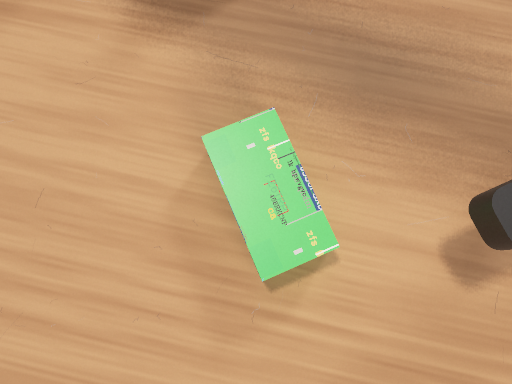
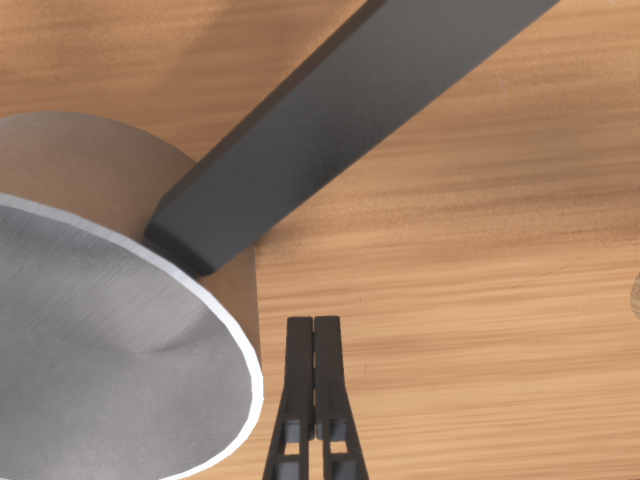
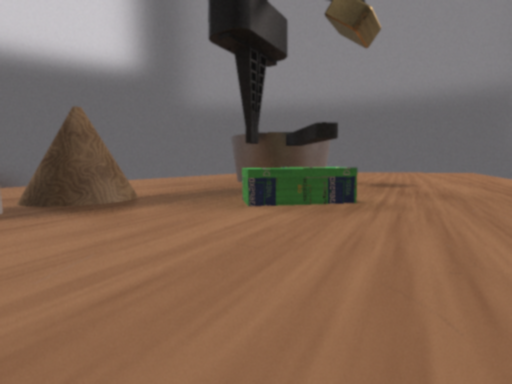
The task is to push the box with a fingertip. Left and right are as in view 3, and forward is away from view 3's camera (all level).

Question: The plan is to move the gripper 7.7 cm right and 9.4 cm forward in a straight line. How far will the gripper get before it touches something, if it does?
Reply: About 0.9 cm
